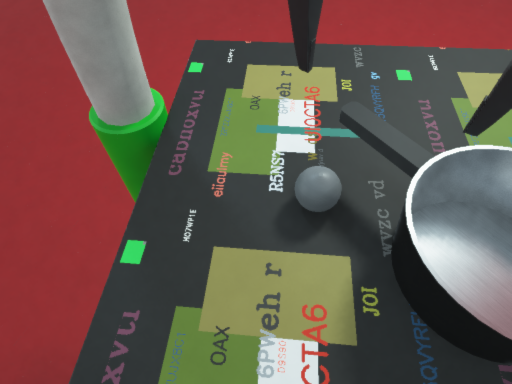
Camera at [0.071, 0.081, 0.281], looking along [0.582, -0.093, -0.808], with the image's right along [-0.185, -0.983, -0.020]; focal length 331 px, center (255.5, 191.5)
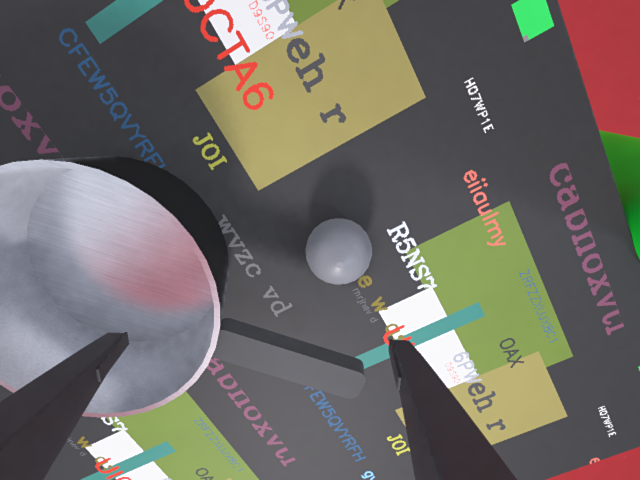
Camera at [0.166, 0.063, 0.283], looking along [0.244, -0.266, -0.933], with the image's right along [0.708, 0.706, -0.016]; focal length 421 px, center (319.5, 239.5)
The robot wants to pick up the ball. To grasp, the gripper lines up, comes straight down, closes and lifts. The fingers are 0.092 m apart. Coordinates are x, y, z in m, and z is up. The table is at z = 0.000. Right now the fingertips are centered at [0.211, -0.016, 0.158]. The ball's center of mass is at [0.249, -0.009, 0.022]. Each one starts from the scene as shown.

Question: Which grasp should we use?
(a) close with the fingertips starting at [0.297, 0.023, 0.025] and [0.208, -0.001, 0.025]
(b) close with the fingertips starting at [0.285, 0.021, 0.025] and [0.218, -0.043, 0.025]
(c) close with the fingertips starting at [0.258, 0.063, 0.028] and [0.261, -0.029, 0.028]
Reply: (b)
